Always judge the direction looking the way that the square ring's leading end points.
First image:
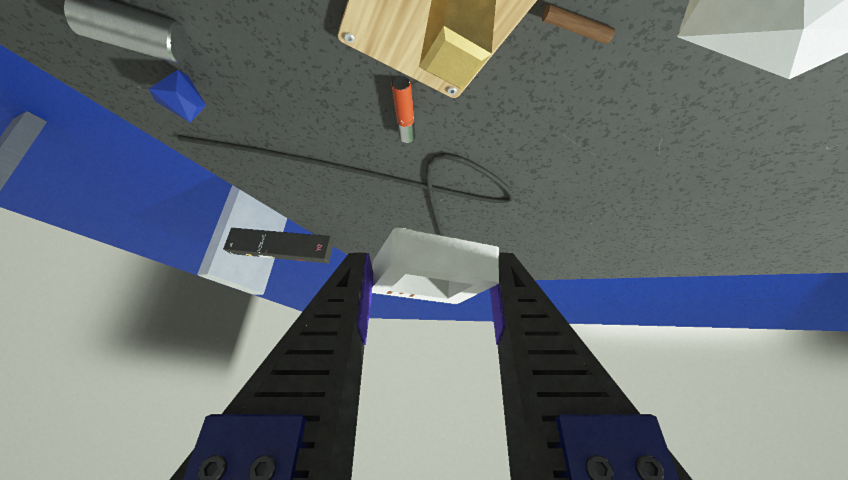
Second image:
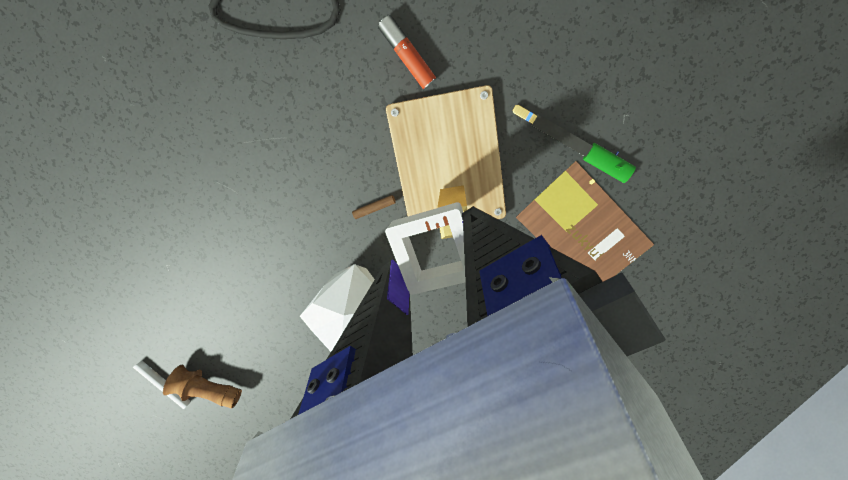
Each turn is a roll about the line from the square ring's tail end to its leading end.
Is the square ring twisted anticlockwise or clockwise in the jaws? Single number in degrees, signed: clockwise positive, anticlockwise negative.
19
